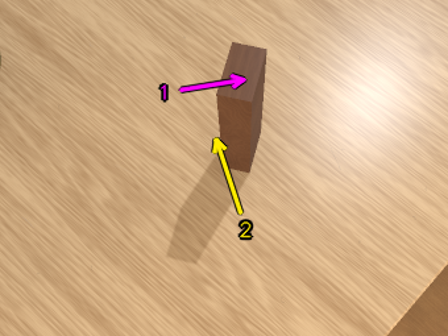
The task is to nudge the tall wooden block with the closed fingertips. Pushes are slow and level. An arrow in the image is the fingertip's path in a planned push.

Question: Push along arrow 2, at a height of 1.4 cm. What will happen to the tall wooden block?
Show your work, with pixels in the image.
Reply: The push goes from (240, 212) to (216, 140).
In the image, it goes mostly up.
The center of mass is at (242, 116). Projected to the push's height, it's at (242, 139).
The push's line passes left of the center of mass.
Pushing up, left of the center of mass, turns it clockwise.
Answer: It slides, and turns clockwise by about 35° (seen from above).
